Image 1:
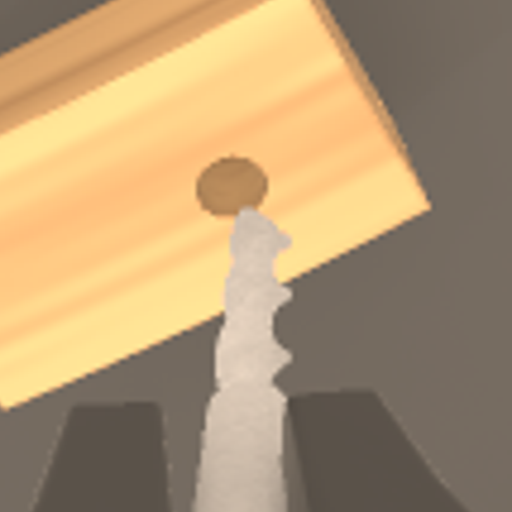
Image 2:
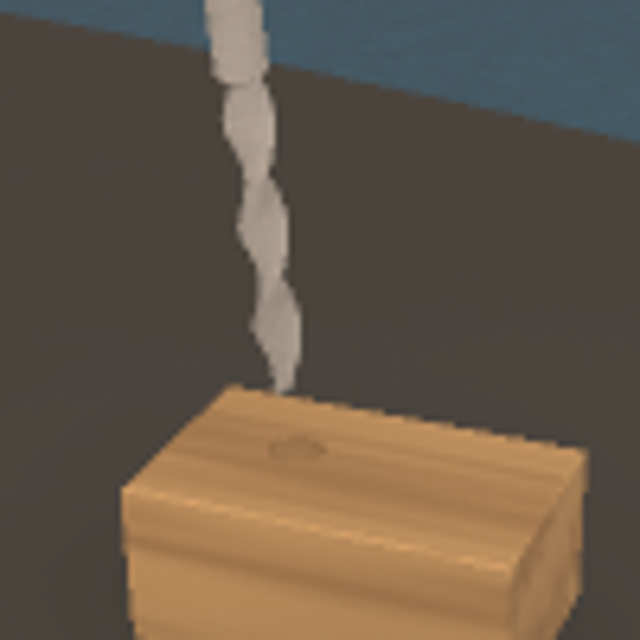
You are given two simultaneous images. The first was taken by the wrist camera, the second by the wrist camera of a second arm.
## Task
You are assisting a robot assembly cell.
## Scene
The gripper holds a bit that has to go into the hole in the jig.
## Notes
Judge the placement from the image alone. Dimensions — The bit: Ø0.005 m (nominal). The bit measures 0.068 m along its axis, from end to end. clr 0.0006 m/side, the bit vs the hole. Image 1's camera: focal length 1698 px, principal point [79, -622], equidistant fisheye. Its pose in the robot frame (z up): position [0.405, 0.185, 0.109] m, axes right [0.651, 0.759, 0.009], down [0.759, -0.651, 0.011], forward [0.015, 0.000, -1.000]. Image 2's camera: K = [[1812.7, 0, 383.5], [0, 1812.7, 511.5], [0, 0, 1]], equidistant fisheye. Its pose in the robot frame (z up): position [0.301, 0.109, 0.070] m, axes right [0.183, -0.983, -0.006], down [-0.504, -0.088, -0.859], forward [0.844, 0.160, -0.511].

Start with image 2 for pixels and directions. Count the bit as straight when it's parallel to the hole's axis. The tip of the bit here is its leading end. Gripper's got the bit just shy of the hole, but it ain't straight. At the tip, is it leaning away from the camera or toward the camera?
Away
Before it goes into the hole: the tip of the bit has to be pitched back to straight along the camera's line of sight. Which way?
Toward the lens
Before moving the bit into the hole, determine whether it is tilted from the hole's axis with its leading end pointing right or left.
Right
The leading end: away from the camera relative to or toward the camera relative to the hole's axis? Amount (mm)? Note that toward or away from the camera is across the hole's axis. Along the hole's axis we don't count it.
Away, 1.4 mm
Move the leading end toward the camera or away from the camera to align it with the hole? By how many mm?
Toward, 1.4 mm
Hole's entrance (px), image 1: [231, 187]
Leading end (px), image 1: [262, 229]
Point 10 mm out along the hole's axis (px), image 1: [243, 243]
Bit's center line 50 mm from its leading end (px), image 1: [241, 499]
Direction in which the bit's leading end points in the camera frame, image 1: [0.12, 0.18, 0.98]
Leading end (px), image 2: [284, 379]
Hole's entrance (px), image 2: [296, 449]
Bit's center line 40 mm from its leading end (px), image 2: [239, 51]
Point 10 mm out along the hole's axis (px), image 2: [293, 366]
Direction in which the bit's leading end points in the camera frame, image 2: [0.07, 0.72, 0.69]
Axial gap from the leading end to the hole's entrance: 7.8 mm
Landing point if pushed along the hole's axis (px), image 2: [286, 443]
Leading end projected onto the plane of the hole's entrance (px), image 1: [252, 187]
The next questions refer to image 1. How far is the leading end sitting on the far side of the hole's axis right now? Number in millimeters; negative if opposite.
0.4
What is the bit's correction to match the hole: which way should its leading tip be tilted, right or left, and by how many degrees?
Left, 5 degrees
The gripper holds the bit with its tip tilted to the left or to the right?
The tip is tilted to the right.
